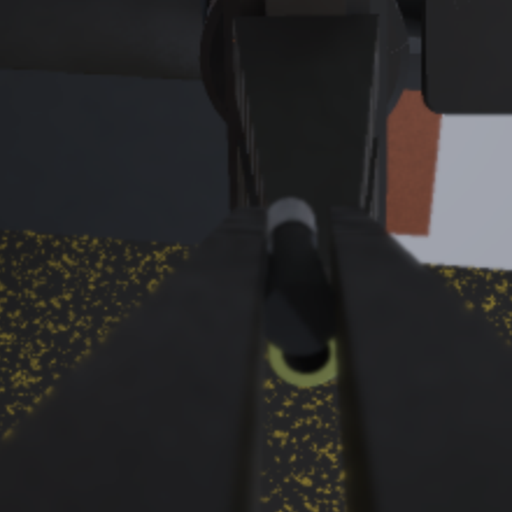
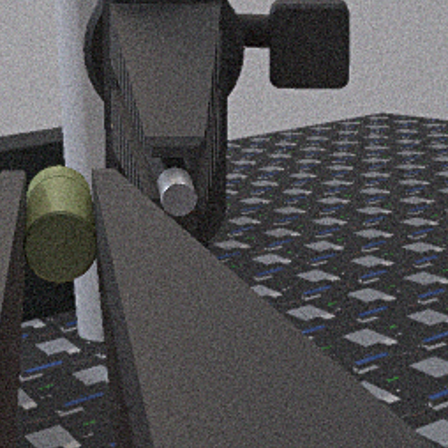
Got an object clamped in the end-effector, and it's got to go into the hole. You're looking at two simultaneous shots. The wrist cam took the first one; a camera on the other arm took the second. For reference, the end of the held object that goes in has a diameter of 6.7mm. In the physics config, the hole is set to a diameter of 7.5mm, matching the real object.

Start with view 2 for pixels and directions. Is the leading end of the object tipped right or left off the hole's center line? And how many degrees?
2 degrees left

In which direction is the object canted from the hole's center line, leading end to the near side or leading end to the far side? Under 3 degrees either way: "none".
none

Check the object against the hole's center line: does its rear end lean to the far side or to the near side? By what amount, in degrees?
2 degrees to the near side

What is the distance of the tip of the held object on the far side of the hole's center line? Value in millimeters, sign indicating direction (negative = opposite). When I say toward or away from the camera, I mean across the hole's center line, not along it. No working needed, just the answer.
+6.6

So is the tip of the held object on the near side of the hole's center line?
no
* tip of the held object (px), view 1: (289, 219)
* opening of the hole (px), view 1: (306, 352)
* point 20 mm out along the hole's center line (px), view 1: (308, 429)
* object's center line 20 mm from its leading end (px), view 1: (296, 278)
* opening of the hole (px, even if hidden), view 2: (59, 196)
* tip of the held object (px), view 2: (178, 199)
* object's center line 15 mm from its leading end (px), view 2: (171, 172)
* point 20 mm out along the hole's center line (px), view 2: (58, 165)
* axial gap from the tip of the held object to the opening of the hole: 2.4 mm
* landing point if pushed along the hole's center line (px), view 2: (180, 204)
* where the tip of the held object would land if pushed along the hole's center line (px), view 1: (289, 212)

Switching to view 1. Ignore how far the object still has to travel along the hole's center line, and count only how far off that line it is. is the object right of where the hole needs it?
no

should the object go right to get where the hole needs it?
yes
